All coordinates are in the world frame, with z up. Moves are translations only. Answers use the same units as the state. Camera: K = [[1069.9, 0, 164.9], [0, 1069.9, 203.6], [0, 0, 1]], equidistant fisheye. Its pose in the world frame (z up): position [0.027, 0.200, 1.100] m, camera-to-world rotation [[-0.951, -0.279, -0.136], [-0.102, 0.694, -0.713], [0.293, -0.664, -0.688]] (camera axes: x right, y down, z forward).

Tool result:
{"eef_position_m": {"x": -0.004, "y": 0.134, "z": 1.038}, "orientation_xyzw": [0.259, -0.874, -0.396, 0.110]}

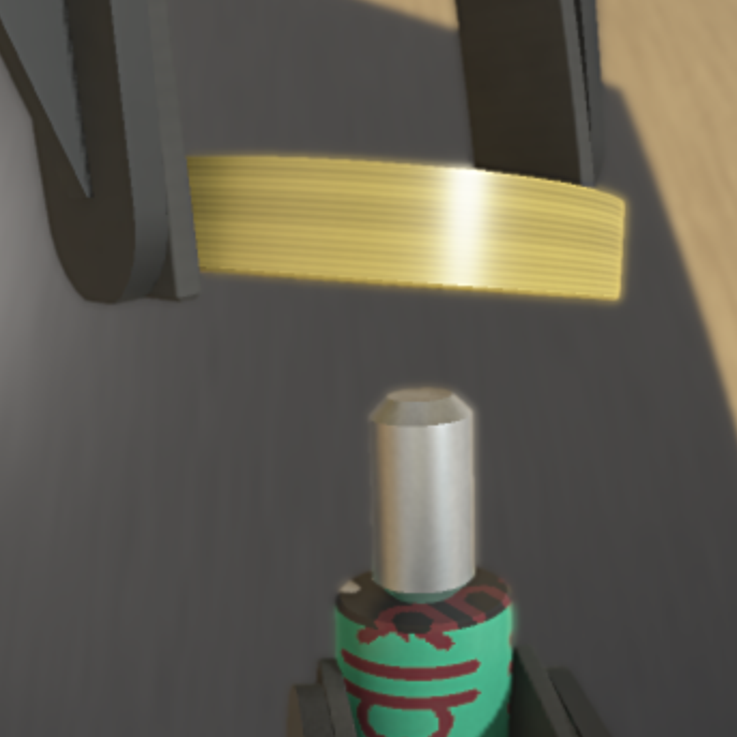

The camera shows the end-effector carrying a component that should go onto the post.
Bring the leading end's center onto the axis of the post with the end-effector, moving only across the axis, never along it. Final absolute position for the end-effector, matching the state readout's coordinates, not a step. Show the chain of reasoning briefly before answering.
Now at {"x": -0.004, "y": 0.134, "z": 1.038}
Move by {"x": -0.006, "y": -0.002, "z": 0.001}
x: -0.004 - 0.006 = -0.010
y: 0.134 - 0.002 = 0.132
z: 1.038 + 0.001 = 1.039
So: {"x": -0.010, "y": 0.132, "z": 1.039}
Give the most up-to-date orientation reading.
[0.259, -0.874, -0.396, 0.110]
